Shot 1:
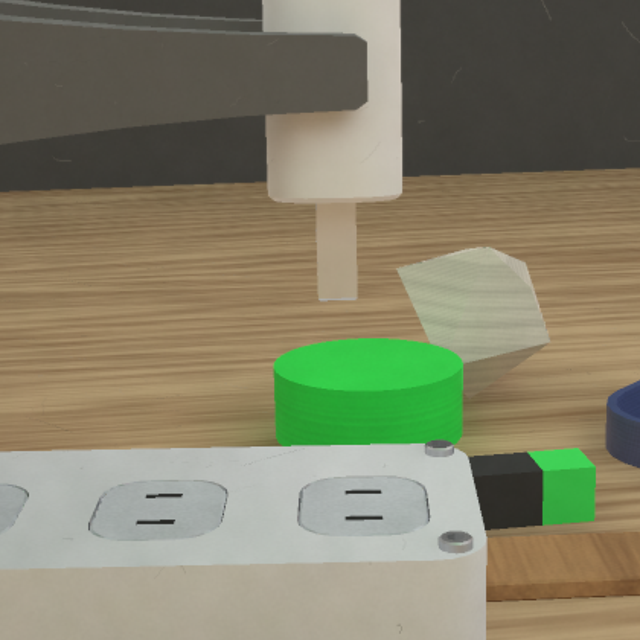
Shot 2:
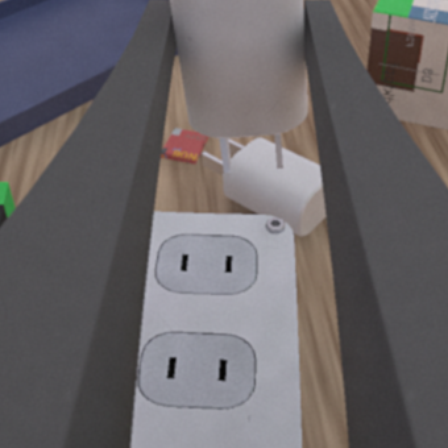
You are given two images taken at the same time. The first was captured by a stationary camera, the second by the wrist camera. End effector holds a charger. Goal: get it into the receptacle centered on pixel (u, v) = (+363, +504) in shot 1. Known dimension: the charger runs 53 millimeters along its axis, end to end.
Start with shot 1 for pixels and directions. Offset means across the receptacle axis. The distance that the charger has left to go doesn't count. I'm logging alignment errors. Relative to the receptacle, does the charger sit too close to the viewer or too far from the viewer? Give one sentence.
It sits too close to the viewer.

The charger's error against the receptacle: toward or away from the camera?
Toward

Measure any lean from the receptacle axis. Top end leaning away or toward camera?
away

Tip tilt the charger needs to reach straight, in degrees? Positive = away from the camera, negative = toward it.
+5°

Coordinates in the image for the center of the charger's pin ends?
(337, 294)

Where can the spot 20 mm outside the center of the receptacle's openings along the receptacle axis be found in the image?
(361, 398)

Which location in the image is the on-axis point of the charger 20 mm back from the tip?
(334, 172)

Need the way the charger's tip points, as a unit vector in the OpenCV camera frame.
[0.02, 0.99, 0.16]

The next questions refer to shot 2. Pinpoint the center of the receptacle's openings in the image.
(206, 263)

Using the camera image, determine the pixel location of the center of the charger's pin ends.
(253, 163)

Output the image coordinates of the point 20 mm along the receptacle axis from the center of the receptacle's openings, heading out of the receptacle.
(204, 215)

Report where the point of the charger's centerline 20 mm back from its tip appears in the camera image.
(246, 96)

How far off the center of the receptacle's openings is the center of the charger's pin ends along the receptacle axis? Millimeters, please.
42 mm

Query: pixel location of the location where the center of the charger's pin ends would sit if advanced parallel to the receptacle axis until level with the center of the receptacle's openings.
(251, 274)

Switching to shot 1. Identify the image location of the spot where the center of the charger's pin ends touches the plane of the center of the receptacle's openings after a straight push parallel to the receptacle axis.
(341, 532)

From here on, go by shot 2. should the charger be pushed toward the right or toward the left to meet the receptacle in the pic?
toward the left

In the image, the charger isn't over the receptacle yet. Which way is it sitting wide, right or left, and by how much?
Right, 13 mm

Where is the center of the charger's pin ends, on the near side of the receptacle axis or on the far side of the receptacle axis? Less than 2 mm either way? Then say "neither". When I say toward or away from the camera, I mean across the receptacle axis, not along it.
Near side

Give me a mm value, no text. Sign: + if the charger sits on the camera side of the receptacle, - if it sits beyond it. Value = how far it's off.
5
